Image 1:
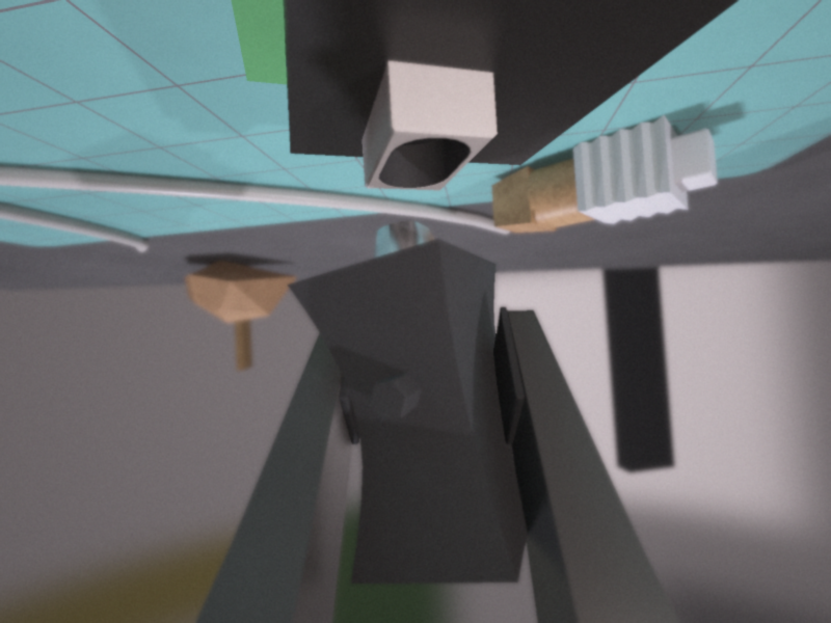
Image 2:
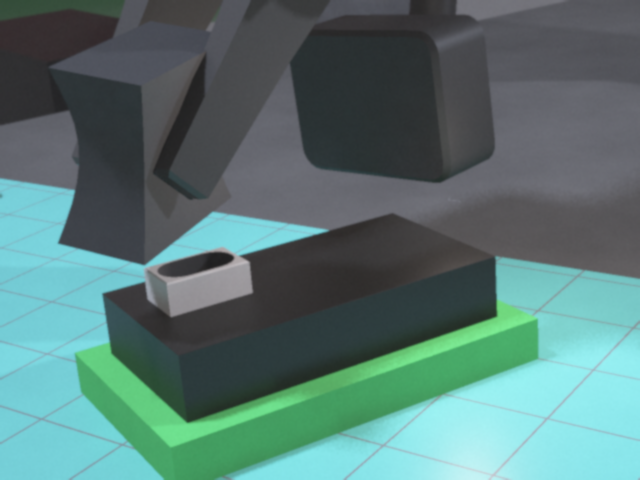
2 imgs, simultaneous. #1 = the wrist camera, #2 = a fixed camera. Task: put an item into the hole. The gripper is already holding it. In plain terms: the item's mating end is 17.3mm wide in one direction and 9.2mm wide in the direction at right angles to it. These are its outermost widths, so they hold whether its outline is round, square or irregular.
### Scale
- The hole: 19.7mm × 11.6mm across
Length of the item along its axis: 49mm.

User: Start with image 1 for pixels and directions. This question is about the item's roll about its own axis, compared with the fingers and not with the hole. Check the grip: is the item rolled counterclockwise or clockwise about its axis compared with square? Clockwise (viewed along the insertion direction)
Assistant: Counterclockwise

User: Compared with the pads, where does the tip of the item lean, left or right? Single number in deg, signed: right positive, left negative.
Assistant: -12

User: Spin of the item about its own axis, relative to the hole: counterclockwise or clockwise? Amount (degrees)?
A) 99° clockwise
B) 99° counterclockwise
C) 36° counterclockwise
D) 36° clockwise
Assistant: C

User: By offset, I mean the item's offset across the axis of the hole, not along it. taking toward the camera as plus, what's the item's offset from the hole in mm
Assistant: -10.7 mm

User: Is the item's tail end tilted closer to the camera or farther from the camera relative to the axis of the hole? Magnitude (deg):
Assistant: Closer, 1°
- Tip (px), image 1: [404, 230]
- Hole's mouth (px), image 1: [421, 166]
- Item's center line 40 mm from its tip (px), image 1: [455, 455]
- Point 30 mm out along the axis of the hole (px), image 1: [433, 365]
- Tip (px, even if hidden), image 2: [149, 247]
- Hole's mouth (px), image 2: [196, 264]
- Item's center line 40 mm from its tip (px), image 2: [146, 88]
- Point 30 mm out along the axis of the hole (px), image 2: [181, 146]
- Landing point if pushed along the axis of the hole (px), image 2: [153, 275]
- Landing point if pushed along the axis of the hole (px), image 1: [401, 190]

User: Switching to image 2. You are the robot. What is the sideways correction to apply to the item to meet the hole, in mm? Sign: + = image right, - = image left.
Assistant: +10.6 mm
